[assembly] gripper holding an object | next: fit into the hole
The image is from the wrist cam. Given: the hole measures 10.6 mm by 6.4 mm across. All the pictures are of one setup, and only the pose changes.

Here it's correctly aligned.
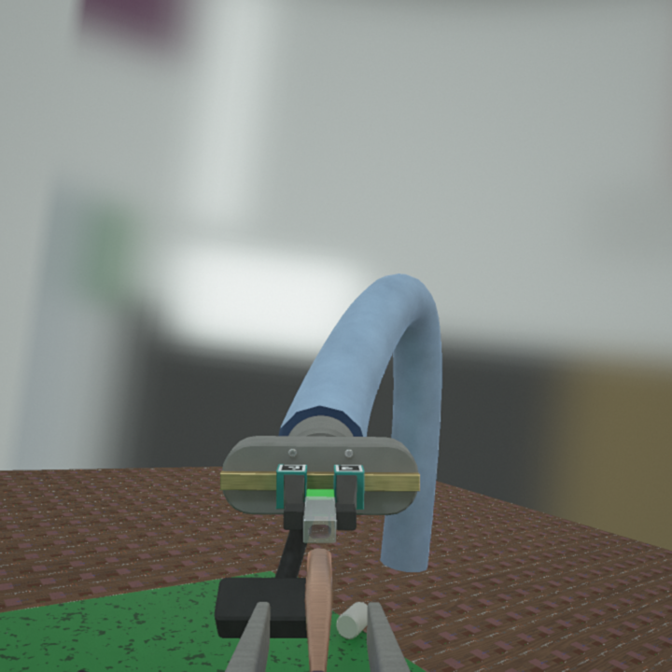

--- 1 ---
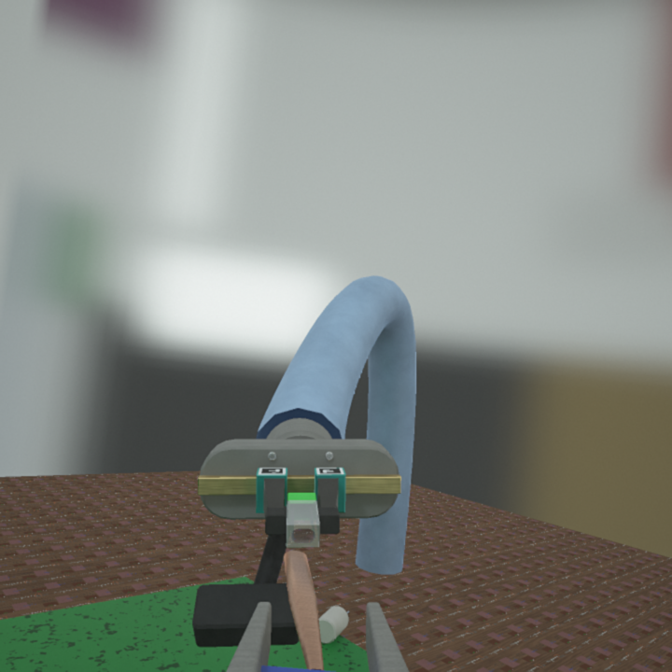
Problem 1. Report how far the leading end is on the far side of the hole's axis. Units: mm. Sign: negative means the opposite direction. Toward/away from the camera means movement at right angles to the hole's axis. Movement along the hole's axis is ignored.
0
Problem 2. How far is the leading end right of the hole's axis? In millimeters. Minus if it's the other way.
-4
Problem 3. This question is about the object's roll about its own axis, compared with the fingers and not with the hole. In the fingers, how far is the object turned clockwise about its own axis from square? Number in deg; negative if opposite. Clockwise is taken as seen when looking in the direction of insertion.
9
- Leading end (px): (294, 554)
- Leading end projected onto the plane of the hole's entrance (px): (294, 537)
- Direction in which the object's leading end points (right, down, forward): [-0.14, -0.01, 0.99]

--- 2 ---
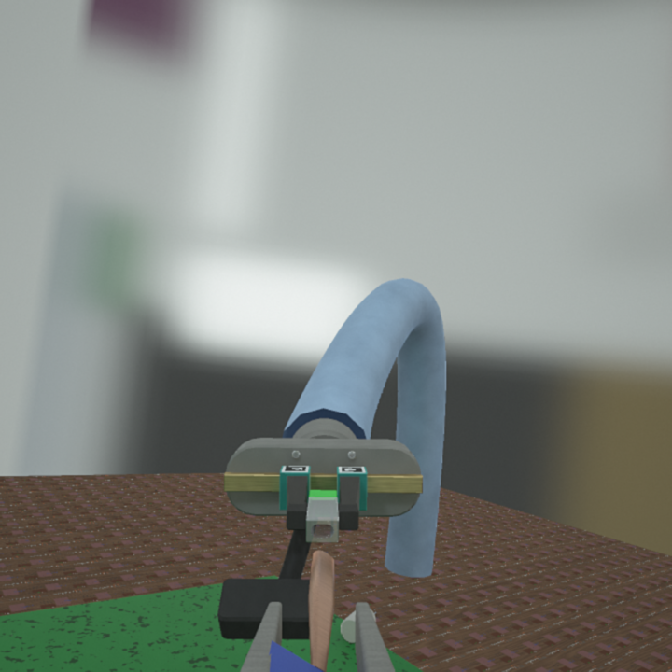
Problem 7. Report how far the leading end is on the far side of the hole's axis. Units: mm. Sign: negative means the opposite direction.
1
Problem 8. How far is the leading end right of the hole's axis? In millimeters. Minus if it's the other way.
1
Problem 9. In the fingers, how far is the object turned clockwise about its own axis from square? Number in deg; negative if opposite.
30
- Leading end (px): (323, 555)
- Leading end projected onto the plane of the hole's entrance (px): (323, 534)
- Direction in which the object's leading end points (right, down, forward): [0.00, 0.01, 1.00]

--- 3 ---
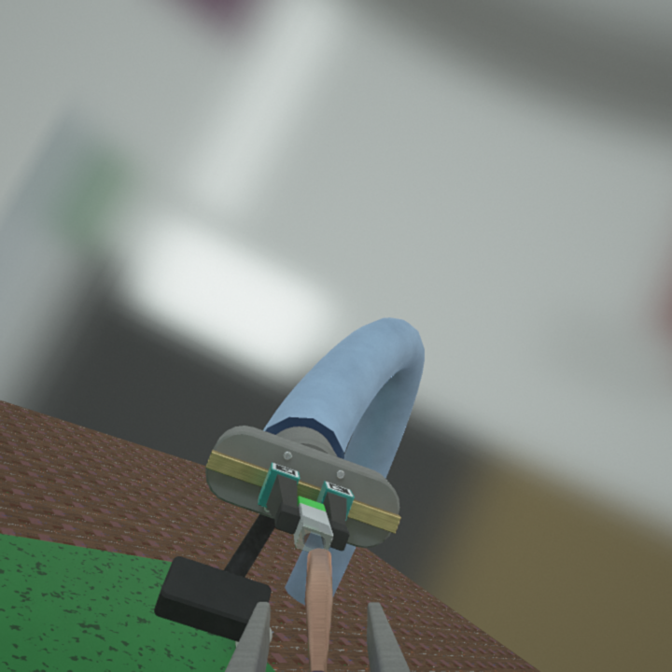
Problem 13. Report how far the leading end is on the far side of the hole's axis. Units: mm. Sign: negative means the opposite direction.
-2
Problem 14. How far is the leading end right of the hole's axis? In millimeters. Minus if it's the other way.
1
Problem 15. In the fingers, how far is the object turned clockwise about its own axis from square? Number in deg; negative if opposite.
0
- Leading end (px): (319, 552)
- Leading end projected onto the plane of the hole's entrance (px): (315, 535)
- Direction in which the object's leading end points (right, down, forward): [-0.02, -0.02, 1.00]

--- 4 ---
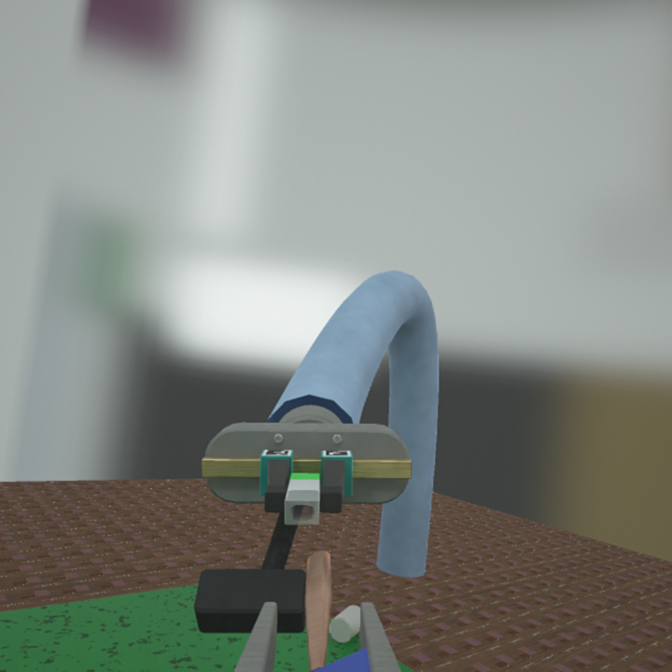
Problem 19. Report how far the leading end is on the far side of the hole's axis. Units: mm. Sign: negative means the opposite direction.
15
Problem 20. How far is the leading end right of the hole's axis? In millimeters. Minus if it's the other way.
8
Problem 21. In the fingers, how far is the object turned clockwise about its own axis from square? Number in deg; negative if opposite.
-24
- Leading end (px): (319, 555)
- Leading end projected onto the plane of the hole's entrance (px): (319, 547)
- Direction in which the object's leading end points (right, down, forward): [-0.02, 0.00, 1.00]

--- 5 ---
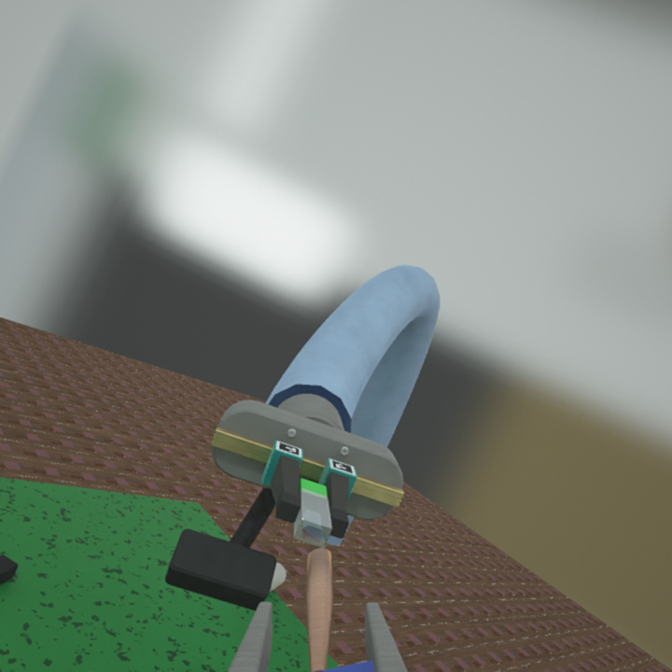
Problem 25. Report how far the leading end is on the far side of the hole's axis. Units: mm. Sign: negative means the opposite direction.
-4
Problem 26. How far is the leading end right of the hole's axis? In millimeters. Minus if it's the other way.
2
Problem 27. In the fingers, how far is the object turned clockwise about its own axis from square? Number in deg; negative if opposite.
-12
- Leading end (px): (319, 552)
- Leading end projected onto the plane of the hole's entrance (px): (317, 525)
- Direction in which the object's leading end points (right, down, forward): [-0.02, -0.02, 1.00]

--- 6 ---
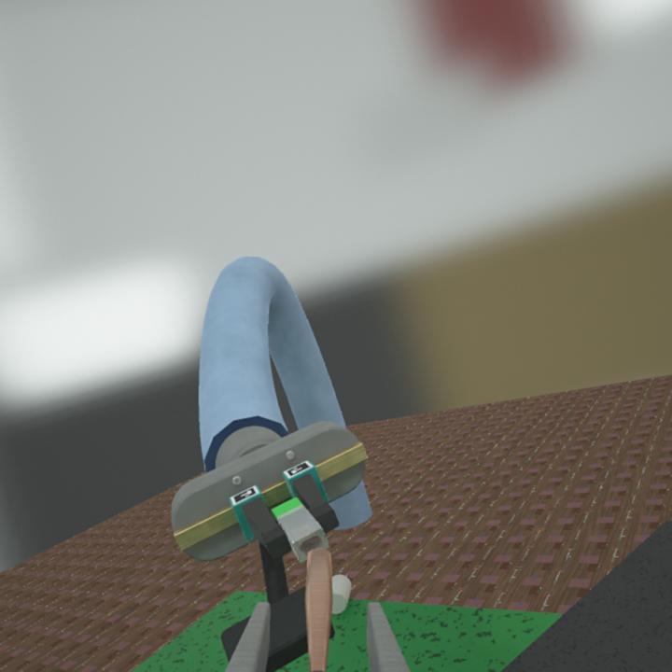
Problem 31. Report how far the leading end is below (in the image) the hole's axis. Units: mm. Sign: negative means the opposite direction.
-4
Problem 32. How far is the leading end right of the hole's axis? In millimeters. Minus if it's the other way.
-1
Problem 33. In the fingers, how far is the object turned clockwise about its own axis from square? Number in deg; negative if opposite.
0
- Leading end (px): (319, 552)
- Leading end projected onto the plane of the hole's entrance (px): (308, 536)
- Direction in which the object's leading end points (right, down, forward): [-0.02, -0.02, 1.00]

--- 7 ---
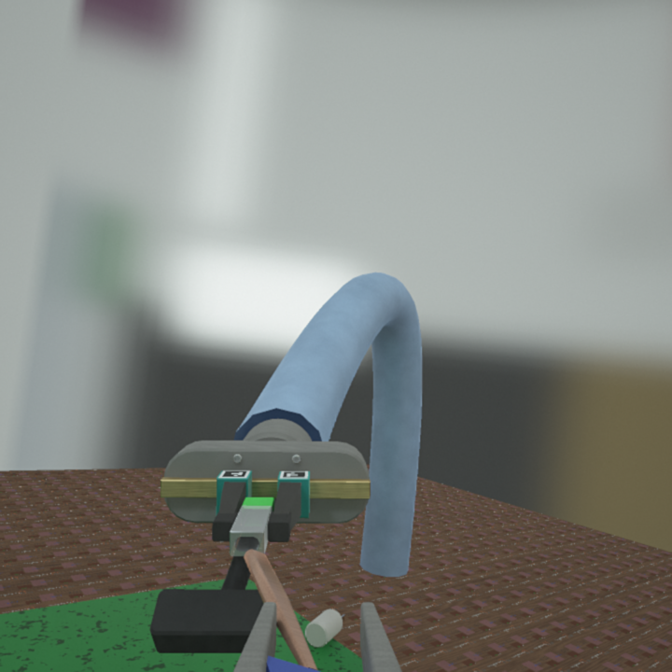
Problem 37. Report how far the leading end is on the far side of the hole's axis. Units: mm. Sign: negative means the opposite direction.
-2
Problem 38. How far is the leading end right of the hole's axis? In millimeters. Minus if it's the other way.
4
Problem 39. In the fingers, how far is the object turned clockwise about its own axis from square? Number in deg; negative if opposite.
25
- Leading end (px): (253, 554)
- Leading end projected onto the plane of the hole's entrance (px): (257, 543)
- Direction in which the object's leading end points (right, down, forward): [-0.32, -0.02, 0.95]
